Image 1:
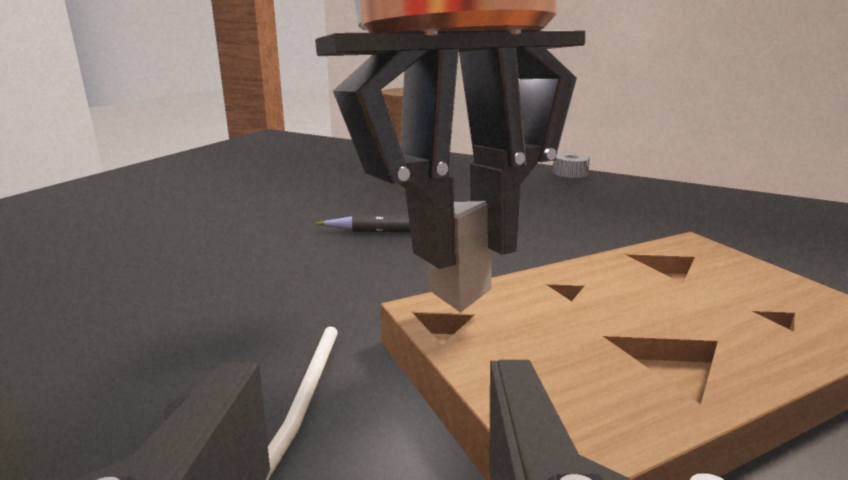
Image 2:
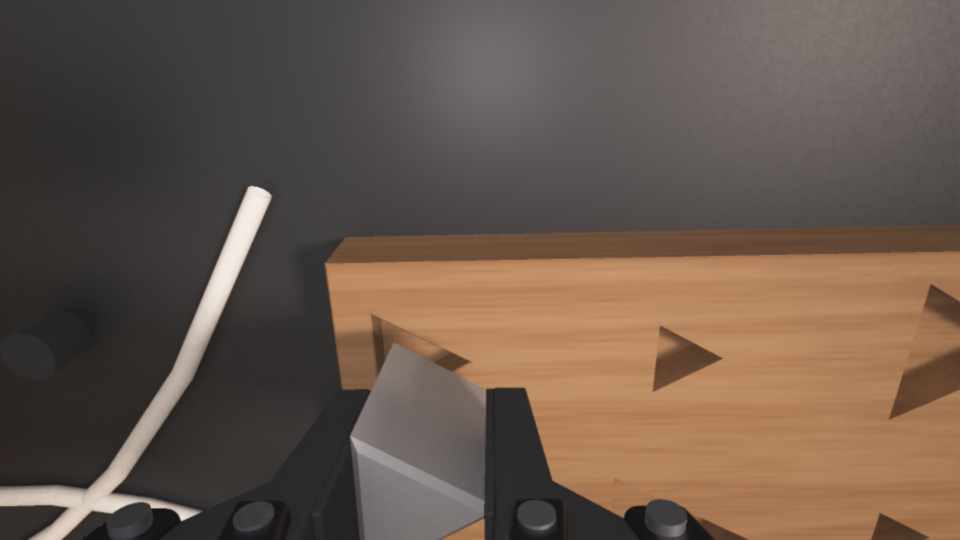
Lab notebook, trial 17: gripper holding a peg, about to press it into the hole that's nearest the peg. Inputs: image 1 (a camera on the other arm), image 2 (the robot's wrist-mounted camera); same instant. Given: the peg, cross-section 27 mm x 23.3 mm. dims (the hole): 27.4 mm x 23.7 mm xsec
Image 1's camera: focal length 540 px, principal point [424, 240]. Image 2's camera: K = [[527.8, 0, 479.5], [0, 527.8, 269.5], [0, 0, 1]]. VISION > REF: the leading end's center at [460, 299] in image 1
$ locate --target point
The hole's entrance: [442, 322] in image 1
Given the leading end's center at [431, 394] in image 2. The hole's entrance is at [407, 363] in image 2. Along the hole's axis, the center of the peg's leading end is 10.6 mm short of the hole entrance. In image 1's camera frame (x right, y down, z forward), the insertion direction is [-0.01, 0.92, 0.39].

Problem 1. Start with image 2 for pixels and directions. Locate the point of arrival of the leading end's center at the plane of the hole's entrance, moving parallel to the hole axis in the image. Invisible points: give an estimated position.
[435, 369]

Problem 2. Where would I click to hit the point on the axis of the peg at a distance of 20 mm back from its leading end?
[420, 442]

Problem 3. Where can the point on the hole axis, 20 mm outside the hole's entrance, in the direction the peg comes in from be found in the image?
[394, 412]

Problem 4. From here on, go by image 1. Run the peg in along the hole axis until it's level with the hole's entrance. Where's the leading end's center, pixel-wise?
[459, 321]

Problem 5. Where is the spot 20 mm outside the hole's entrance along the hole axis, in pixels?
[444, 280]

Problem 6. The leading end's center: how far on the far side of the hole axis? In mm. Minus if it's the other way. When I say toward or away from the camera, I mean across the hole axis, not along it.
1.9

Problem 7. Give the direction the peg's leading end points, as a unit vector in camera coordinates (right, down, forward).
[0.05, 0.95, 0.30]

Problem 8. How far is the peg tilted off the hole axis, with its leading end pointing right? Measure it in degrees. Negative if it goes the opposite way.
3.9

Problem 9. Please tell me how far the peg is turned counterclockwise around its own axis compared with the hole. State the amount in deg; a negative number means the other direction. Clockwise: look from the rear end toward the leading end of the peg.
0.0

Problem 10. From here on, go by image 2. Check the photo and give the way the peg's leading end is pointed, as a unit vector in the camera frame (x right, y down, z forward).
[0.02, -0.25, 0.97]

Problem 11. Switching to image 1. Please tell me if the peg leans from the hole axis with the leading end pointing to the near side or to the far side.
near side
